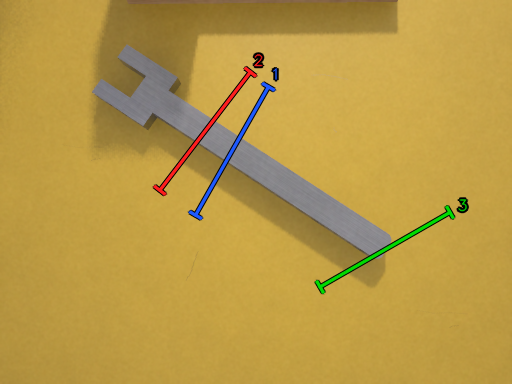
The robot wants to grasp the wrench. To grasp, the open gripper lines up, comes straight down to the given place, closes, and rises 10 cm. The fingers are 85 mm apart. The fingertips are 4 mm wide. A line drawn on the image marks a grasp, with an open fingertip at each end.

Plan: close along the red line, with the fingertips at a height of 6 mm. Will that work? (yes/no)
yes
